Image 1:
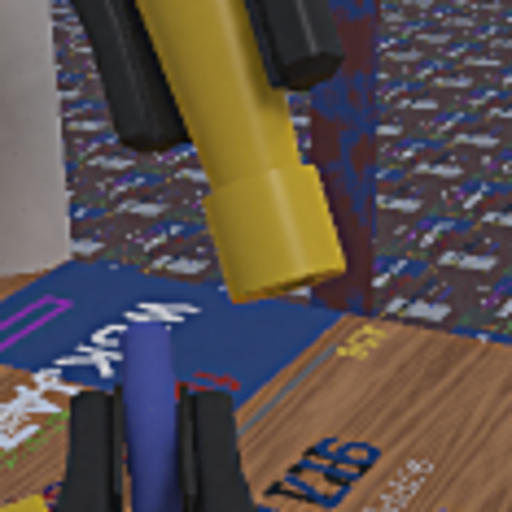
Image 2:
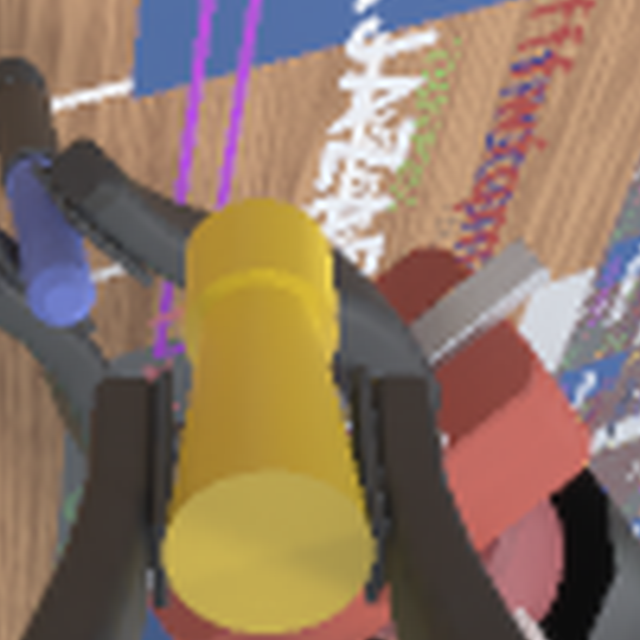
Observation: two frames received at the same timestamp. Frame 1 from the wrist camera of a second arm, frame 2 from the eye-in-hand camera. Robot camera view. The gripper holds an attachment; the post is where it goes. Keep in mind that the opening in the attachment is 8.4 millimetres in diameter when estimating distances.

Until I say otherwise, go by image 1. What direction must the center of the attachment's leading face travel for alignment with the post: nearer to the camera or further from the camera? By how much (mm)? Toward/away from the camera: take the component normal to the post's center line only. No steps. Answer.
further, 7.9 mm
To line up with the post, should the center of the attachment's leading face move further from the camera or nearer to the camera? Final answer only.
further
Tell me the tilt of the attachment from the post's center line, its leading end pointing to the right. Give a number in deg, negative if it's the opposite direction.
12
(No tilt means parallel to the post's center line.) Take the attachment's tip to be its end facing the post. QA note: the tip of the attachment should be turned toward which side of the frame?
Left
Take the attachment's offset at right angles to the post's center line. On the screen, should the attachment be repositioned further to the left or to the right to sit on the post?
It should be repositioned further to the left.
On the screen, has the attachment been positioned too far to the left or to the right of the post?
It has been positioned too far to the right.
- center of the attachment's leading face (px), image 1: (289, 287)
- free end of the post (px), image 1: (143, 322)
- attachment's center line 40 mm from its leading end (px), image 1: (210, 24)
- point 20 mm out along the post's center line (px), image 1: (134, 190)
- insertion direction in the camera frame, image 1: [0.07, 0.99, -0.09]
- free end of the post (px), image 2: (63, 301)
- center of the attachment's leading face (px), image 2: (258, 260)
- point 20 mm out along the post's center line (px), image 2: (83, 384)
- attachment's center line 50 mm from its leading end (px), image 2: (268, 544)
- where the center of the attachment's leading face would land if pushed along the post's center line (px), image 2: (253, 250)
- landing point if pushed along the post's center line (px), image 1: (290, 306)
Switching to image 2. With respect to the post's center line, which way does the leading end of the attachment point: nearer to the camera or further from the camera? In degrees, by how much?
nearer, 4°
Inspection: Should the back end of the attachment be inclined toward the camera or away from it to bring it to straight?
The back end should be inclined 4° toward the camera.
